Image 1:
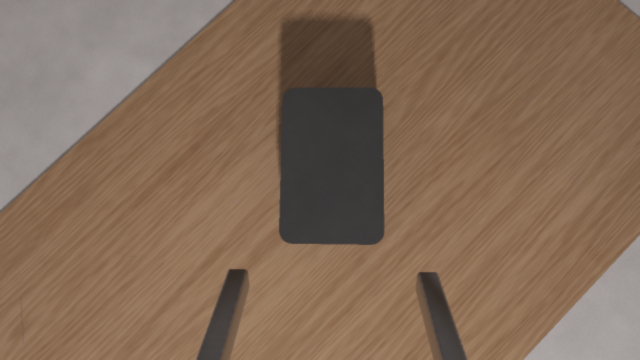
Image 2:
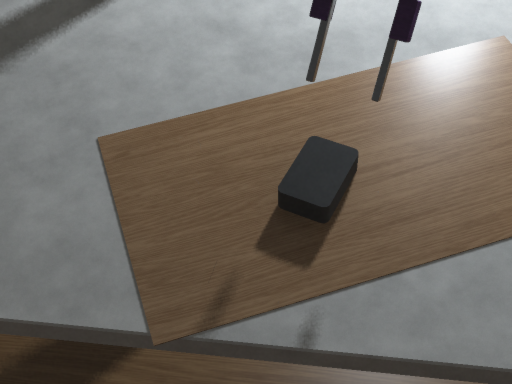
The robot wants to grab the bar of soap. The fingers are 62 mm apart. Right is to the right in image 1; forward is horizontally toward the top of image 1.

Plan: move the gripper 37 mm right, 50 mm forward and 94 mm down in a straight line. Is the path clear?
No.
